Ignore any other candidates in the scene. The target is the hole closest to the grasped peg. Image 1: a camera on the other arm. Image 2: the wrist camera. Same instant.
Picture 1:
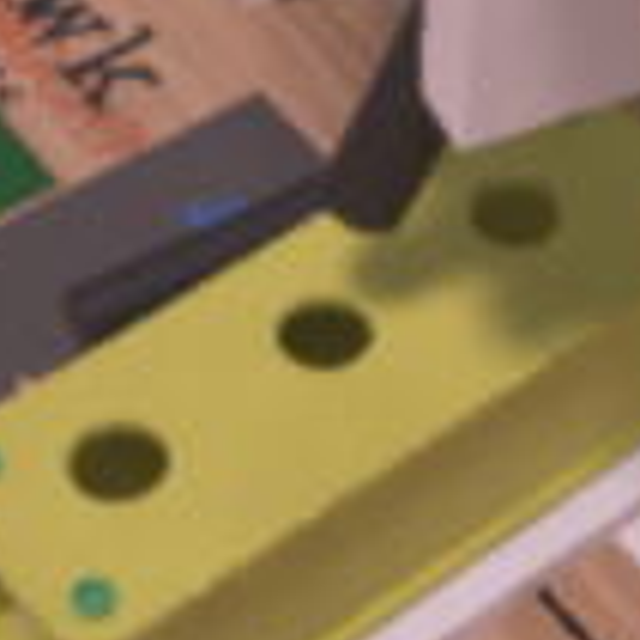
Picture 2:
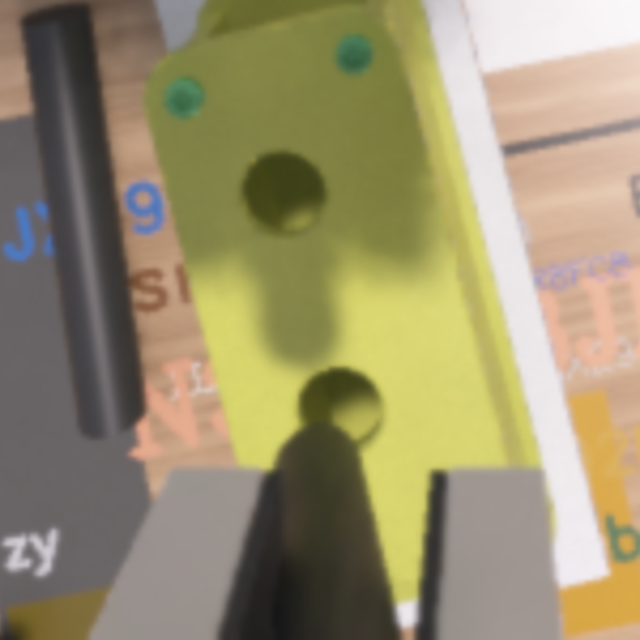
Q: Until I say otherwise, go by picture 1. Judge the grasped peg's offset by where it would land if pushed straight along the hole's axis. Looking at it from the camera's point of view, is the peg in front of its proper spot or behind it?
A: behind
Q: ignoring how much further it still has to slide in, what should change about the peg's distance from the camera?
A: make it closer
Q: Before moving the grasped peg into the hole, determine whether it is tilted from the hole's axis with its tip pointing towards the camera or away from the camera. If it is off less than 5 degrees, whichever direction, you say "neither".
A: neither
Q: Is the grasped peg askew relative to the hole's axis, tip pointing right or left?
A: Left
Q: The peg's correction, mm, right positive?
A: -4.5 mm
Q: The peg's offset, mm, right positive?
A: 4.5 mm
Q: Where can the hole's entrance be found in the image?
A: (325, 329)
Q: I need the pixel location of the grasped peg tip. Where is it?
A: (362, 197)
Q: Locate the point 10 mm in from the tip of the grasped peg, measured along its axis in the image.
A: (396, 136)
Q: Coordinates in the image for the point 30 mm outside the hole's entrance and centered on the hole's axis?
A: (316, 137)
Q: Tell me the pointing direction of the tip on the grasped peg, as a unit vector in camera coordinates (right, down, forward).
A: [-0.33, 0.58, 0.75]
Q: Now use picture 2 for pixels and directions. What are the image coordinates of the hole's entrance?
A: (338, 411)
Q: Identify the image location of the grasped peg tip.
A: (317, 473)
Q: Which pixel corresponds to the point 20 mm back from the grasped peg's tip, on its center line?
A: (325, 536)
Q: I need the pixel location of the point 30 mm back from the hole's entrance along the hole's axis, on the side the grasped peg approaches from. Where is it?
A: (301, 590)
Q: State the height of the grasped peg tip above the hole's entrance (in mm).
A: 19.0 mm
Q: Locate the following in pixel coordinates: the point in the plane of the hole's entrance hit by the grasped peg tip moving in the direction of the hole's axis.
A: (339, 373)
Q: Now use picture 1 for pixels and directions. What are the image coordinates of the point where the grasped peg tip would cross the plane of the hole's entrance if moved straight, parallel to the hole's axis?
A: (365, 315)
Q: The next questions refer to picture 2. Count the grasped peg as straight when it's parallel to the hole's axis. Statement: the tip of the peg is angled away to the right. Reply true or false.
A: false
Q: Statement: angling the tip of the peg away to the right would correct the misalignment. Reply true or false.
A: true
